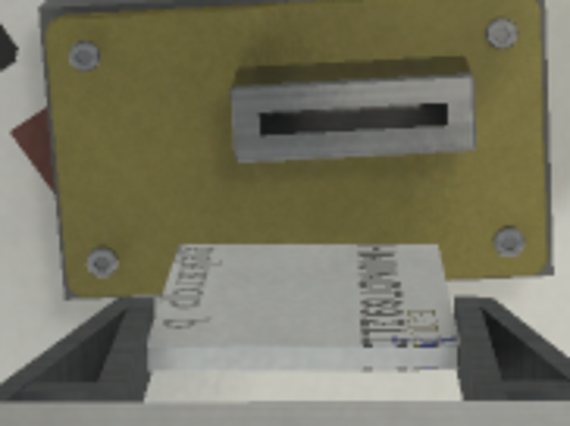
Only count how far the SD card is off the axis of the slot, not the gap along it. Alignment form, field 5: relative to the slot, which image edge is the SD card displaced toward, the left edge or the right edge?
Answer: Left edge
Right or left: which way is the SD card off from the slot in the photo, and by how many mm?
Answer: Left, 4.6 mm
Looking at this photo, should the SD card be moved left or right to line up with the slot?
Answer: It should be moved right.
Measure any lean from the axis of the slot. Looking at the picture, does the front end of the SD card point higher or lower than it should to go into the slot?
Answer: lower
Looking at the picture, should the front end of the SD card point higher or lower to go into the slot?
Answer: higher
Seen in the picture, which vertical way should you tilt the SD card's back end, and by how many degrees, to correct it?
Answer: Down, 2.2°
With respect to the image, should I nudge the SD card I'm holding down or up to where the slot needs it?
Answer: down
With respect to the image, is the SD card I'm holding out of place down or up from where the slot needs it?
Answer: up
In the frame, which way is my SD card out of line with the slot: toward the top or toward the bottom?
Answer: top
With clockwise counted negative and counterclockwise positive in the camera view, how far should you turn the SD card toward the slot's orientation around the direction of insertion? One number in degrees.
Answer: +2.9°
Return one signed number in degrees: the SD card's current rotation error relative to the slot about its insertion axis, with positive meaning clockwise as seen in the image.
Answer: 2.9
